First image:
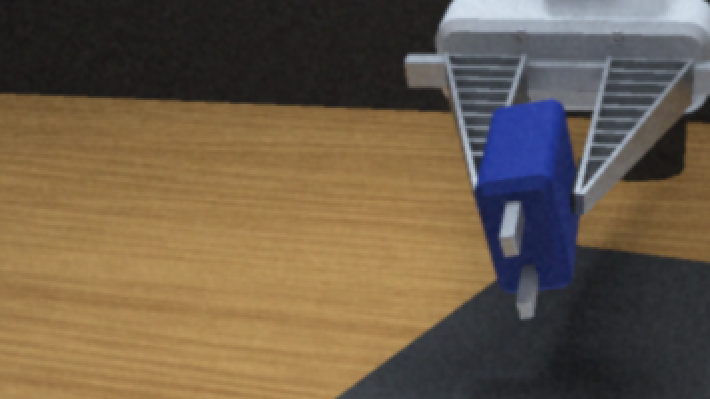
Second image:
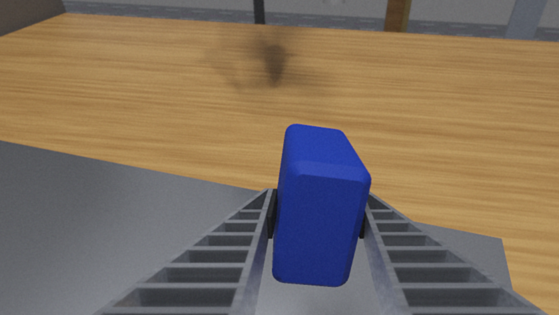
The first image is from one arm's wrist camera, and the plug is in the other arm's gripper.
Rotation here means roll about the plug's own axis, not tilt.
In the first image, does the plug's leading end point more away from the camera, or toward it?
toward

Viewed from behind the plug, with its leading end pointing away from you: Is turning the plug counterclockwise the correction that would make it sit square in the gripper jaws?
yes

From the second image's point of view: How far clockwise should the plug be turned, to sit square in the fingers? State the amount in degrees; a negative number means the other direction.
-9

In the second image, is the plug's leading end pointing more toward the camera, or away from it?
away
